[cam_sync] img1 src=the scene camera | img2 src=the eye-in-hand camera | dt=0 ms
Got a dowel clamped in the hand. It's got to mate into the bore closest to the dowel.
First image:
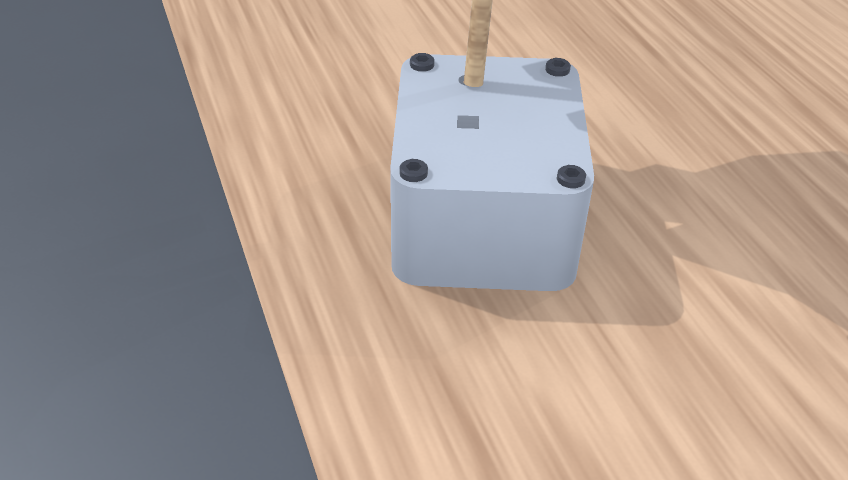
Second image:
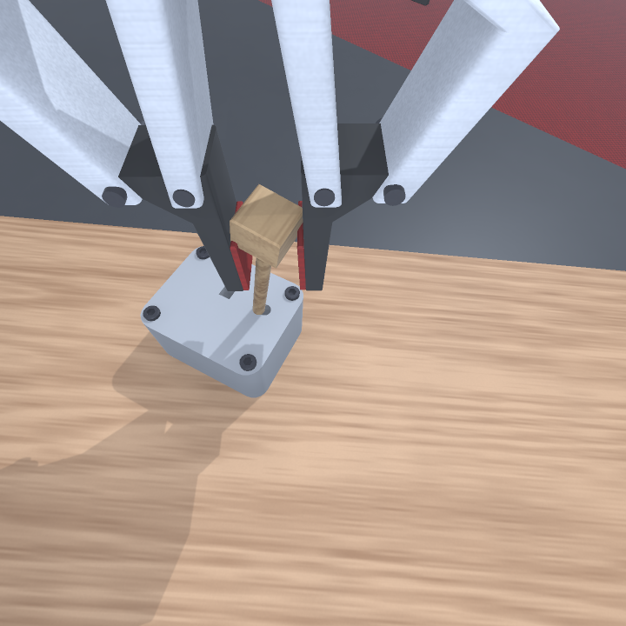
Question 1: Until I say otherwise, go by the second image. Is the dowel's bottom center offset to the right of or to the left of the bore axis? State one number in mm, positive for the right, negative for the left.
-2
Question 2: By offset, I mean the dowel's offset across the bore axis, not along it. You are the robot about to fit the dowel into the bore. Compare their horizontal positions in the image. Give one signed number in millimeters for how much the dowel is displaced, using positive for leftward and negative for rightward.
+2 mm
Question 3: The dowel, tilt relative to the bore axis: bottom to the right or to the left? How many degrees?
Left, 6°
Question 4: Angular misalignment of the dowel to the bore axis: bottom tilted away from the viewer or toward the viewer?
Away
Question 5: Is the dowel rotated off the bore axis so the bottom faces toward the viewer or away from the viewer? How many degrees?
Away, 8°
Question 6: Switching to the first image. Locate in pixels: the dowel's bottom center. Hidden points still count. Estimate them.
(473, 83)
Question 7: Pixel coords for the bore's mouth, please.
(468, 80)
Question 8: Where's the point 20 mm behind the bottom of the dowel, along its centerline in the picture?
(481, 8)
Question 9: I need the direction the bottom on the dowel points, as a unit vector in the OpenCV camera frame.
[-0.07, 0.84, 0.54]
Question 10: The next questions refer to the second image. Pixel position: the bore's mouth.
(264, 309)
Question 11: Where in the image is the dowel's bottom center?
(258, 309)
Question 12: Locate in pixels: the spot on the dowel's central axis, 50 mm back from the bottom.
(265, 244)
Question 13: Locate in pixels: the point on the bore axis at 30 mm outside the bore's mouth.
(258, 267)
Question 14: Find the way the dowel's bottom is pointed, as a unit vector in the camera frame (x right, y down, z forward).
[-0.18, 0.37, 0.91]
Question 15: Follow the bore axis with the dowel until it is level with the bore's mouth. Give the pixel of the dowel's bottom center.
(258, 310)
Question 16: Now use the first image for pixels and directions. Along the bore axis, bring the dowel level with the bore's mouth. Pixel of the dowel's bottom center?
(473, 85)
